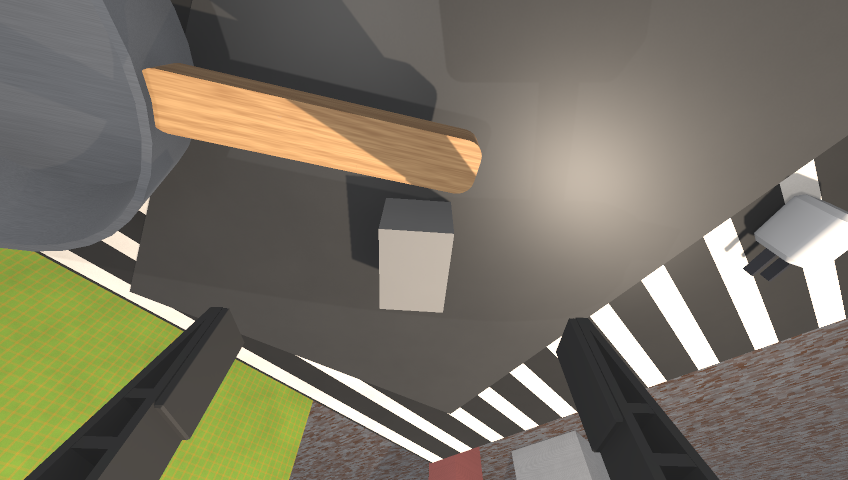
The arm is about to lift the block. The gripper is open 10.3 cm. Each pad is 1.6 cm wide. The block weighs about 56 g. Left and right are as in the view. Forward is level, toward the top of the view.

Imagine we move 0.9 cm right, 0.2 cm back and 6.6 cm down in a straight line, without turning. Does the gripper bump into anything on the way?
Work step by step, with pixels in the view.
Path of the gripper's tip: (399, 330) to (428, 225)
Height above the table: 9.3 cm to 2.7 cm
Nothing is in the way.
Answer: No
